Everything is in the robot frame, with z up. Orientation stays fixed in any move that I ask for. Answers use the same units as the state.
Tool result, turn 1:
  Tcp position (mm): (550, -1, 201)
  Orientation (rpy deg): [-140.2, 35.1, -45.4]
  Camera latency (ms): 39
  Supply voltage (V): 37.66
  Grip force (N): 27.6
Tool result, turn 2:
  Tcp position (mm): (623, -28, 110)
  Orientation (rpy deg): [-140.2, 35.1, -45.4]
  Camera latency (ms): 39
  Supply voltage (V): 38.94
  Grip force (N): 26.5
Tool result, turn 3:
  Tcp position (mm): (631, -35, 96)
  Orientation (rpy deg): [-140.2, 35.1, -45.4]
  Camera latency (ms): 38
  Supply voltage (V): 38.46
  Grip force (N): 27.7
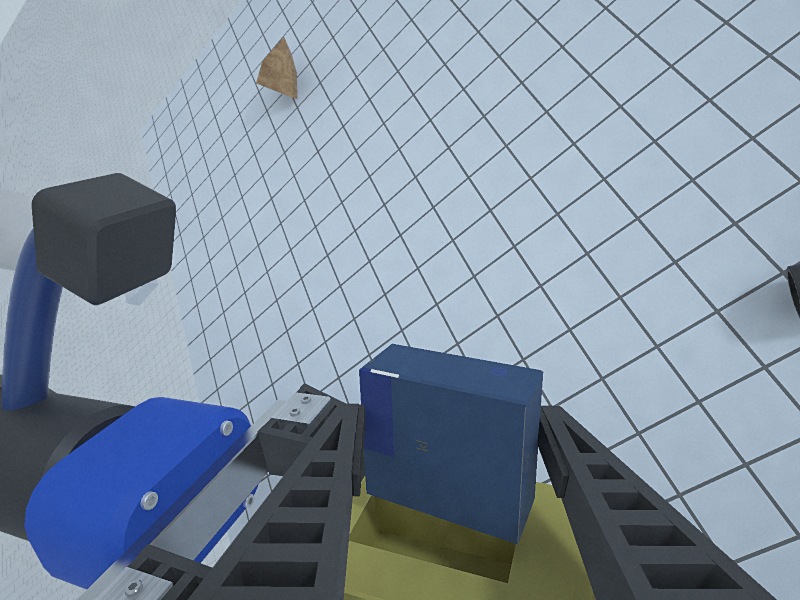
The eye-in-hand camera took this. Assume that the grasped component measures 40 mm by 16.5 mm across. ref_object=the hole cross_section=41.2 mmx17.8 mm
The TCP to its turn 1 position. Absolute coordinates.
(550, -1, 201)
